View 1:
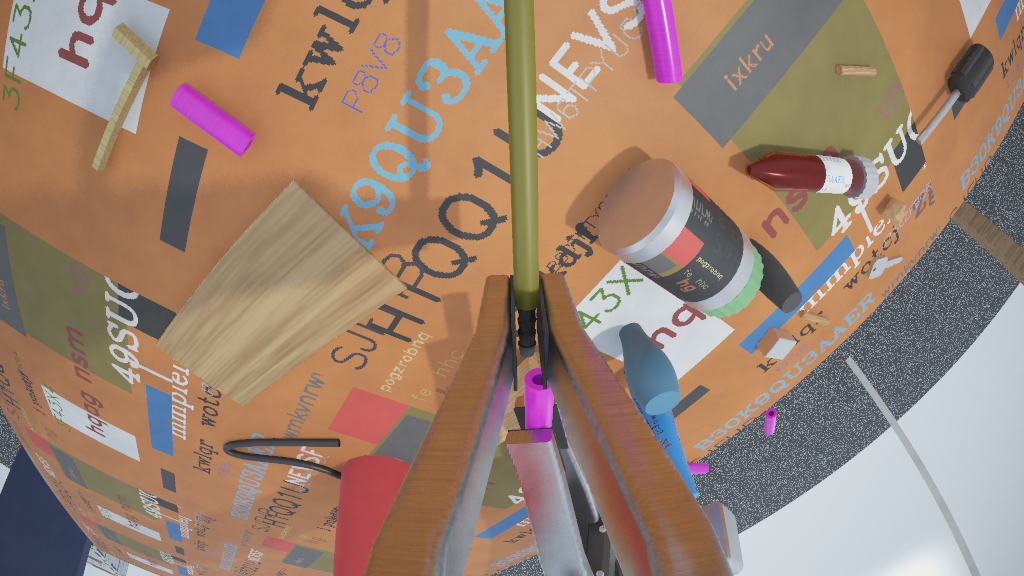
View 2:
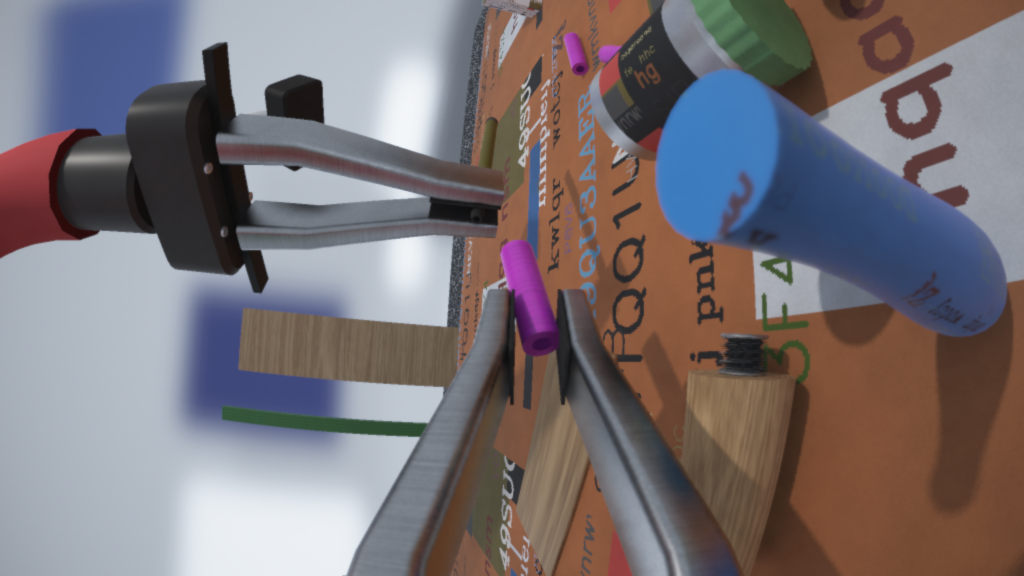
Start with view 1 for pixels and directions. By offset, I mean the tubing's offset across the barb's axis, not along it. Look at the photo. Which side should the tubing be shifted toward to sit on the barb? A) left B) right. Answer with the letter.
A

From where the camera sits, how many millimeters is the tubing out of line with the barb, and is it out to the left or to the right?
4 mm, to the right

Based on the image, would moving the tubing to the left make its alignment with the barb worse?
No

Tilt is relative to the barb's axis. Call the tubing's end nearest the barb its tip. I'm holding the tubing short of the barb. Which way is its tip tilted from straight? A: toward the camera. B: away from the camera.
A

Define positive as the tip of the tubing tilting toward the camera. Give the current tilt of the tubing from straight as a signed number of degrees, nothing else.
11

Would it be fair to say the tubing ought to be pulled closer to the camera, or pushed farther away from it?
pulled

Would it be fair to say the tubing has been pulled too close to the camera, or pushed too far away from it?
pushed

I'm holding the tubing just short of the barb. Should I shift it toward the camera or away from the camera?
I should shift it toward the camera.
